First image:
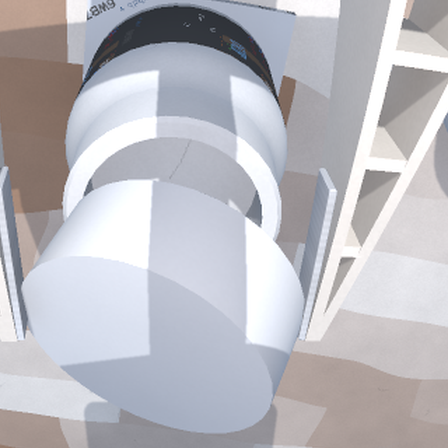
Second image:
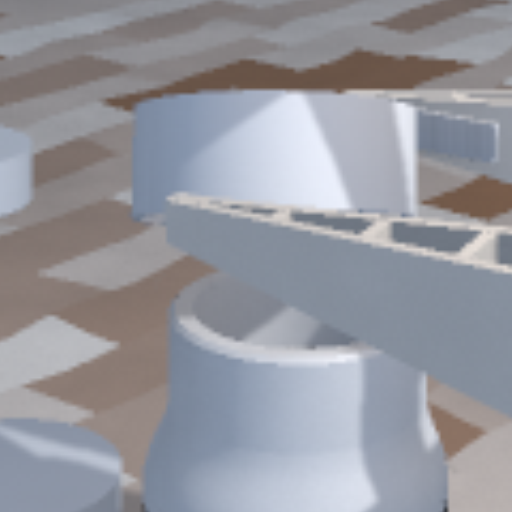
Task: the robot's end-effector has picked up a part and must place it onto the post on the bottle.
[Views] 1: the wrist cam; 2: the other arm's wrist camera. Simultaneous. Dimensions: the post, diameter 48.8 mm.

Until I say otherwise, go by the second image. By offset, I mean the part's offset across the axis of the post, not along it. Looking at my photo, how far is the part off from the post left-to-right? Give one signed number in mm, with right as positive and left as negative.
-5.0 mm
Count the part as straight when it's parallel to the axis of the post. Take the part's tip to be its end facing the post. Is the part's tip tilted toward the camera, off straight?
Yes.
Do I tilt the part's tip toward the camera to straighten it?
No.
